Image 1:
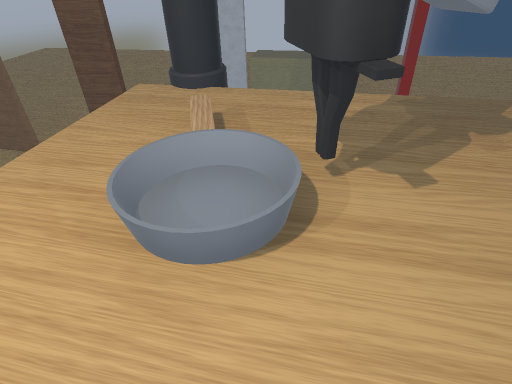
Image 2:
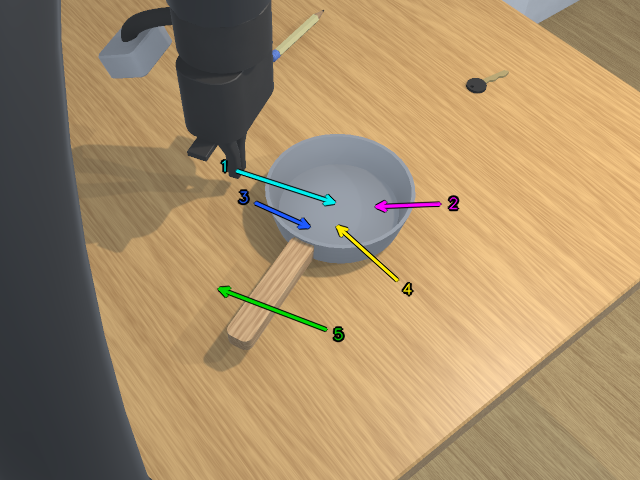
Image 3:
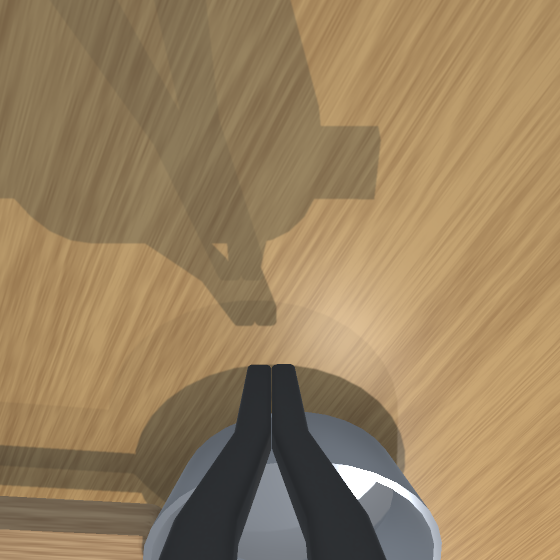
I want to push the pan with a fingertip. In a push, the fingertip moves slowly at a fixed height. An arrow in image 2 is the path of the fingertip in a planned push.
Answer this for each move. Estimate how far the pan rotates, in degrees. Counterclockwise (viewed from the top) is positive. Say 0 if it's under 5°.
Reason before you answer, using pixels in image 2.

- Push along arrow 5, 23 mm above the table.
Center of mass: (334, 210)
Path: (325, 329) to (220, 289)
Looking along the push, its line passes 125 mm left of the center of mass.
Pushing on the left turns it clockwise.
Answer: -23
